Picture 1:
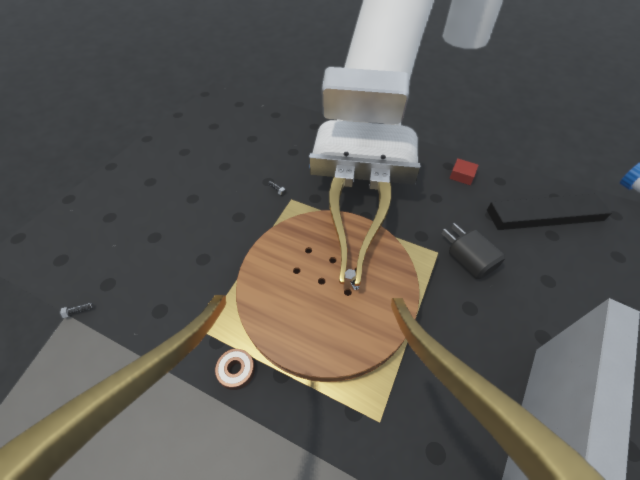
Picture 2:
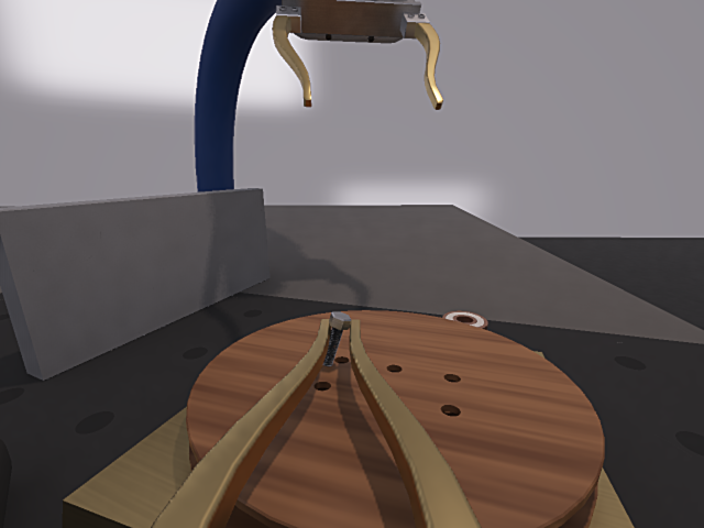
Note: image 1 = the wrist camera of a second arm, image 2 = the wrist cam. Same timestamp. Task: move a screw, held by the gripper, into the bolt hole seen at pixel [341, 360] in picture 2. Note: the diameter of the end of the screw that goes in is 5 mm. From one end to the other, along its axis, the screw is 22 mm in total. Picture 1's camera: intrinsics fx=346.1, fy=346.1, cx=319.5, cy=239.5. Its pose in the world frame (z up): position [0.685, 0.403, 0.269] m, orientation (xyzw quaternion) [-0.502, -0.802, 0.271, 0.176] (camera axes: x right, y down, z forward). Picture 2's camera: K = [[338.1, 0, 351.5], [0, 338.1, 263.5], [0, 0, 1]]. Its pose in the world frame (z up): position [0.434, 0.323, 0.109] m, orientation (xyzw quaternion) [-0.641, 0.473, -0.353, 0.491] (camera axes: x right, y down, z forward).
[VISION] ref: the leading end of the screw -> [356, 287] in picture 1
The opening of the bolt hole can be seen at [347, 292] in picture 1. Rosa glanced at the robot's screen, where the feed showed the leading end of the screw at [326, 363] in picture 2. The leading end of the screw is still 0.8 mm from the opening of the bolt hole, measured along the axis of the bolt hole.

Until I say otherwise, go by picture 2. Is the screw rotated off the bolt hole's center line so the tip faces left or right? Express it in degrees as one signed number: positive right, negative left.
-16

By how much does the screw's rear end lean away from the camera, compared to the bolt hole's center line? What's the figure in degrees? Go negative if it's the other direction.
-1

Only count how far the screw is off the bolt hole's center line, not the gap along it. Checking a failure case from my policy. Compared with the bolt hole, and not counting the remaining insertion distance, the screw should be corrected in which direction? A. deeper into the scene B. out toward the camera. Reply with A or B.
A

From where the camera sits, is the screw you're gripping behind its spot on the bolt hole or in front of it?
In front
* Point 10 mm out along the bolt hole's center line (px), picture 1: [348, 286]
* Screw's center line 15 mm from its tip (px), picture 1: [351, 277]
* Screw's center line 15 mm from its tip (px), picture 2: [337, 330]
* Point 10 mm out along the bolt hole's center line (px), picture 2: [342, 338]
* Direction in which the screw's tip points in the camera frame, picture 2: [-0.29, 0.94, 0.19]
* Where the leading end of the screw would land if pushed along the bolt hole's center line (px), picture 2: [326, 365]
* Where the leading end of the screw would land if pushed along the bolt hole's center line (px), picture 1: [356, 287]

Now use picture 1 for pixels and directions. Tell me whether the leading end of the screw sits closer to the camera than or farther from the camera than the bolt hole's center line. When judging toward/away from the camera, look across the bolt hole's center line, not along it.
Farther
